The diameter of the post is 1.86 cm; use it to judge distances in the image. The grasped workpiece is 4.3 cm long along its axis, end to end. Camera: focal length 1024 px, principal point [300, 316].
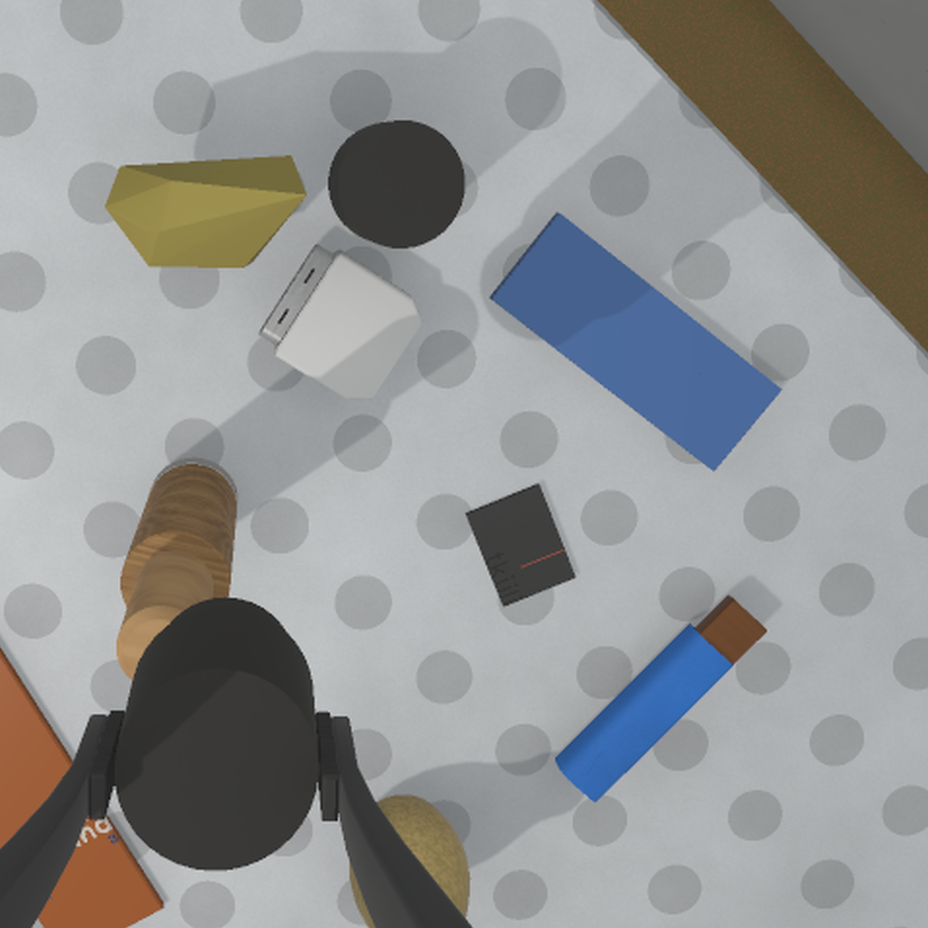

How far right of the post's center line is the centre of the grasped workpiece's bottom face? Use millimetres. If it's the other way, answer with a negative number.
13
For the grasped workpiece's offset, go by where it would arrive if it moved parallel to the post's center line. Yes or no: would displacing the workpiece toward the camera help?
No
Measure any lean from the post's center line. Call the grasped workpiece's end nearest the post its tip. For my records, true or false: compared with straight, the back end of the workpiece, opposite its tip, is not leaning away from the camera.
True
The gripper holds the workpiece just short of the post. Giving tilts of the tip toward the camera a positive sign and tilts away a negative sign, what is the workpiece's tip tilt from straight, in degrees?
-6.8°
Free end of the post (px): [160, 652]
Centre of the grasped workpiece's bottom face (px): [224, 667]
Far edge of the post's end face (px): [155, 685]
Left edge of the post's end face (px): [124, 648]
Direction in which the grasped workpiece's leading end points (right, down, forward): [-0.05, -0.02, 1.00]
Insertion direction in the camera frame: [-0.03, -0.14, 0.99]
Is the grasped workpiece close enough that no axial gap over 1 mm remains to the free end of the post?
No
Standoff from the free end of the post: 10 mm
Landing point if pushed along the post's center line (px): [226, 644]
